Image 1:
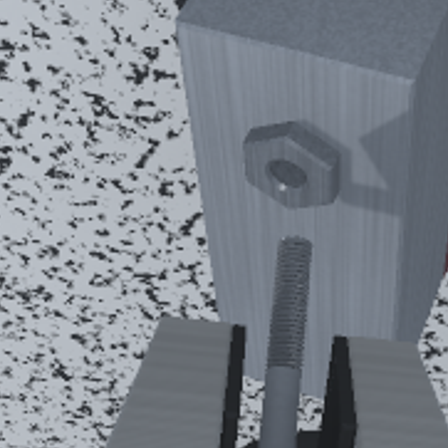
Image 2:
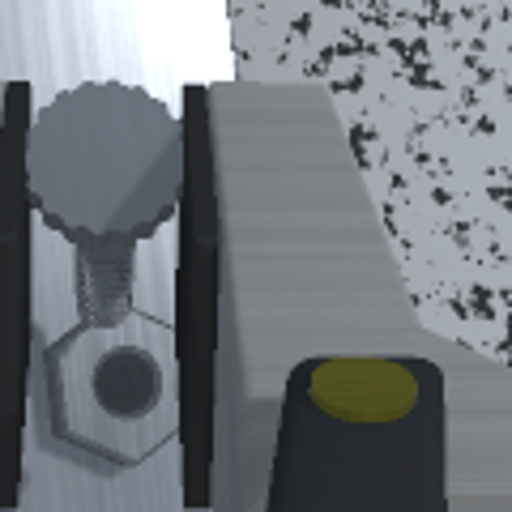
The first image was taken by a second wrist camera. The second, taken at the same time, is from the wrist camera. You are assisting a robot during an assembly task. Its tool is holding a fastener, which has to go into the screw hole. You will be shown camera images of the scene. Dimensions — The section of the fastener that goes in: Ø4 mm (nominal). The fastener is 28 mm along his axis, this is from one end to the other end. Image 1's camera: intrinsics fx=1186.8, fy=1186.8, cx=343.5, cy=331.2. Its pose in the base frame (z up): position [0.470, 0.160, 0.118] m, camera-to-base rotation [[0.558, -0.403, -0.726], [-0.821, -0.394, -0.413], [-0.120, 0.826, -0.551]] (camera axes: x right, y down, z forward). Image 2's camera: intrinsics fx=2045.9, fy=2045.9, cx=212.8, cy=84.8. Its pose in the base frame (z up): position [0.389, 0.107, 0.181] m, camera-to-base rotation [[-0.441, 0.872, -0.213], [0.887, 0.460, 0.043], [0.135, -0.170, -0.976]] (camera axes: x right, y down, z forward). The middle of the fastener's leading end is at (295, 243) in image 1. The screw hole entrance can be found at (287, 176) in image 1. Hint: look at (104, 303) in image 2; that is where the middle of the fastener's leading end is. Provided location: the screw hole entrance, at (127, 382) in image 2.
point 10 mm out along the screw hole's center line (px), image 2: (173, 374)
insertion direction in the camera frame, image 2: [-0.34, 0.19, 0.92]
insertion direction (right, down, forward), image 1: [0.33, -0.78, 0.52]
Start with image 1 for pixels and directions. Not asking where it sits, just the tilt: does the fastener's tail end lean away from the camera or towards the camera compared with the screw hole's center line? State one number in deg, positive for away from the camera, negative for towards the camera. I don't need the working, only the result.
9
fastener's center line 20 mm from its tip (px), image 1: (279, 415)
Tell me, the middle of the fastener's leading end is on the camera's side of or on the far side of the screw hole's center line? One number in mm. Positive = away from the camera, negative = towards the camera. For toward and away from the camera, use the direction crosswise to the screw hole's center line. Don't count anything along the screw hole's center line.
4.6
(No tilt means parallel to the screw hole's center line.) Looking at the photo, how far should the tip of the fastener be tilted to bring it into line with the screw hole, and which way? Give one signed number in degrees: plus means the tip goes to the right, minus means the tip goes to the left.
19°
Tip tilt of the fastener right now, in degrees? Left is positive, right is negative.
+19°
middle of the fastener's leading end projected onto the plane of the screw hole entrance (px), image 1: (308, 214)
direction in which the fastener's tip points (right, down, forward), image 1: [0.07, -0.94, 0.33]
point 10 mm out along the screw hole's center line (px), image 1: (253, 244)
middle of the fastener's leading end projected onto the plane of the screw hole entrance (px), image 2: (86, 309)
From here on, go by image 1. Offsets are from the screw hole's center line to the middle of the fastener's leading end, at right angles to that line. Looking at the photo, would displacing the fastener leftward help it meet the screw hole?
Yes
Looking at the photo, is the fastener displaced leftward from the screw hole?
No
